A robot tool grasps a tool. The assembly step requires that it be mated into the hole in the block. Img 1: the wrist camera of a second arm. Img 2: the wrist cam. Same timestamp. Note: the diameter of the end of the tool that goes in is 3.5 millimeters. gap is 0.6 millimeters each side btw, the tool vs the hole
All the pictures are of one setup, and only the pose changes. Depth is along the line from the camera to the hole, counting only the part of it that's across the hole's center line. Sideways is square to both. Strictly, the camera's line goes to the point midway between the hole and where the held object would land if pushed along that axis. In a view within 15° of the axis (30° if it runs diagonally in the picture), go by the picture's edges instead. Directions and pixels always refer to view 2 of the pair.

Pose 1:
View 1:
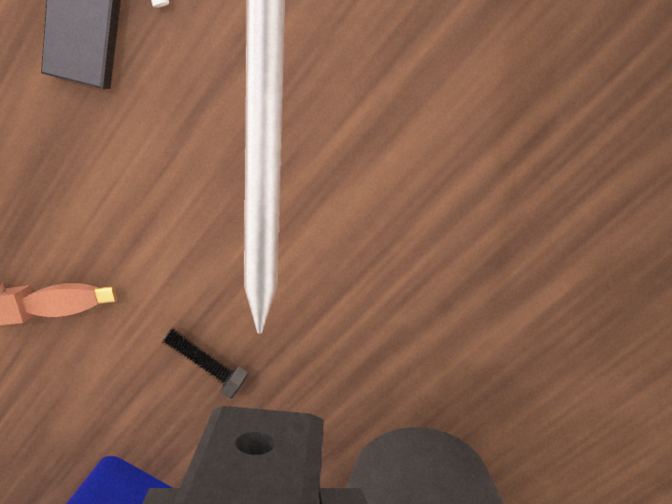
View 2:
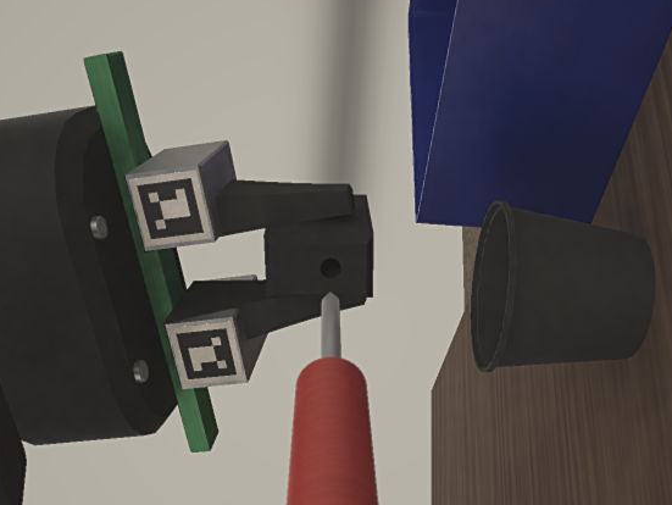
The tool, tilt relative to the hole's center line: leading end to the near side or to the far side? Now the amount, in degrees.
0°

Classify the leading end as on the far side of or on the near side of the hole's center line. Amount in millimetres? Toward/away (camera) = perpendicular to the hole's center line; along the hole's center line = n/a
0 mm

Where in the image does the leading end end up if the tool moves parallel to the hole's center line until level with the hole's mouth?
(330, 269)

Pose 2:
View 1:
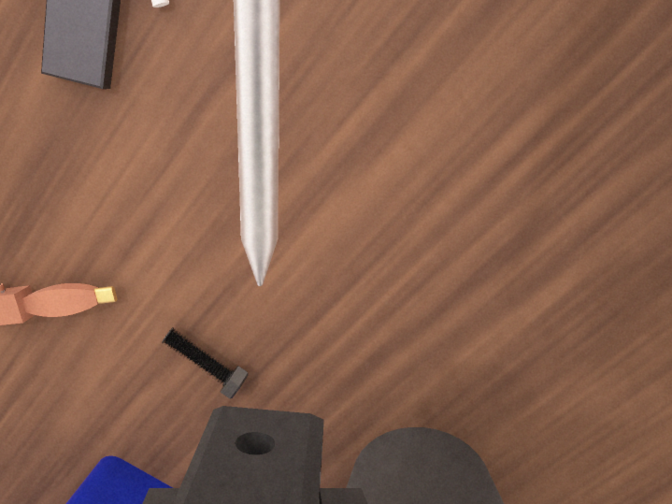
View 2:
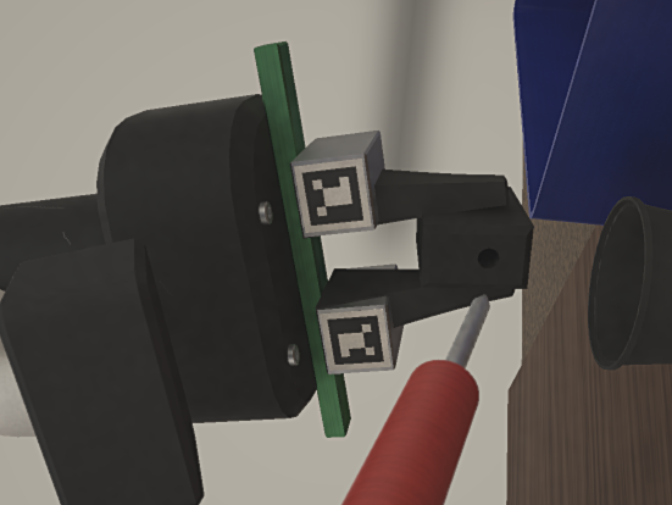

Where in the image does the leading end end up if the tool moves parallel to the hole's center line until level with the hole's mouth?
(474, 261)

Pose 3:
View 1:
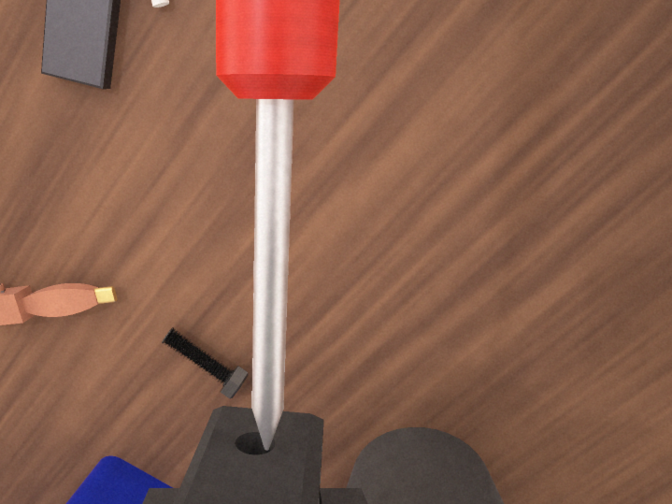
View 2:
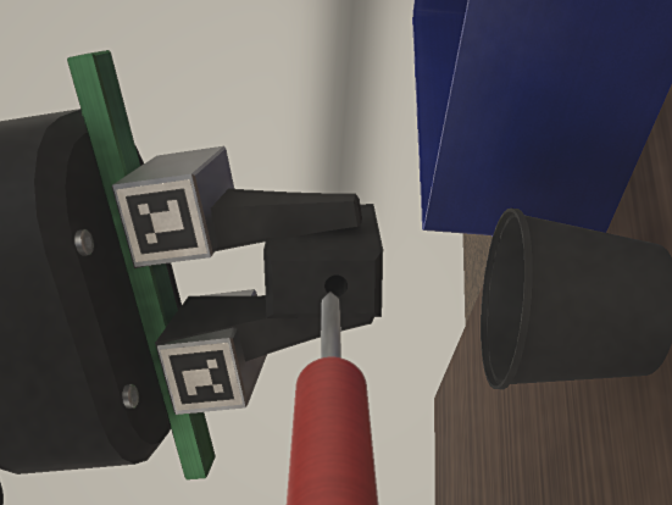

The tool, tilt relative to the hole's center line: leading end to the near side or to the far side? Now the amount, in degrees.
0°

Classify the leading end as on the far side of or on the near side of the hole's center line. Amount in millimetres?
1 mm to the far side

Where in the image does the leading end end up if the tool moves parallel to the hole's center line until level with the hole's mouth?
(330, 292)

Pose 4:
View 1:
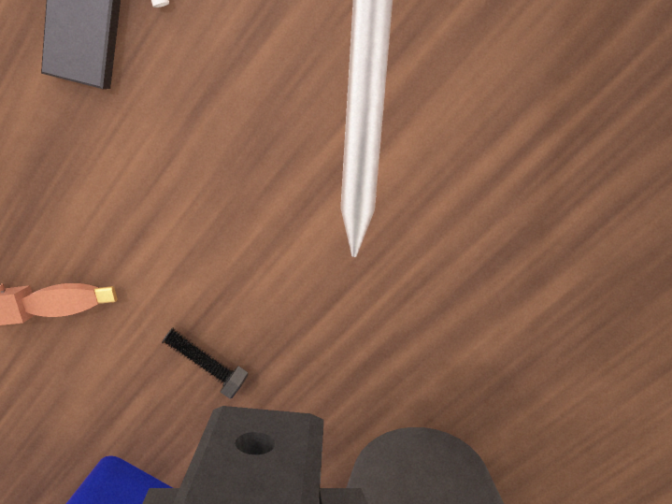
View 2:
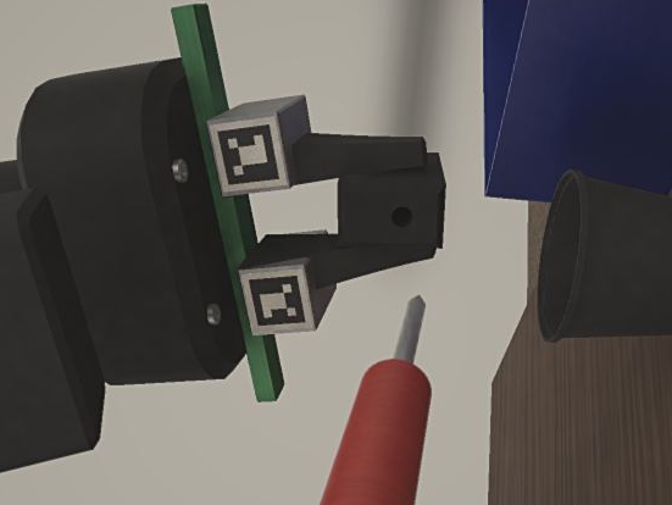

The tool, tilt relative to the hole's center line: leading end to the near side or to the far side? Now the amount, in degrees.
1° to the far side

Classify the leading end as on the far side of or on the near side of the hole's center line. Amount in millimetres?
10 mm to the far side

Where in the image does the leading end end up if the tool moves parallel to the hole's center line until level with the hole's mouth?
(416, 259)

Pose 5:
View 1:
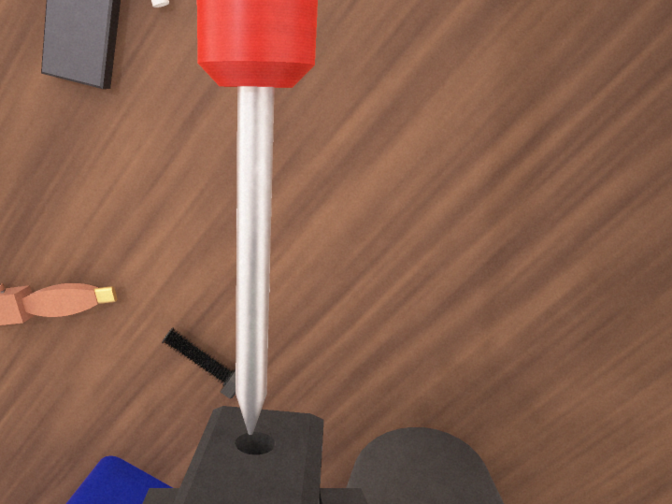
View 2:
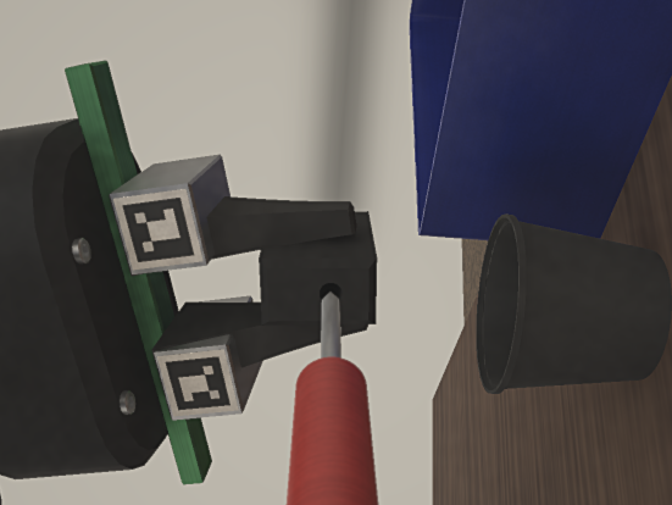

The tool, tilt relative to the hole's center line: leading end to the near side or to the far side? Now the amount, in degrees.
0°

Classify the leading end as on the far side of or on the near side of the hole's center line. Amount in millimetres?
1 mm to the near side

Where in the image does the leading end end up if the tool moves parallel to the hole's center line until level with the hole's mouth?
(330, 291)
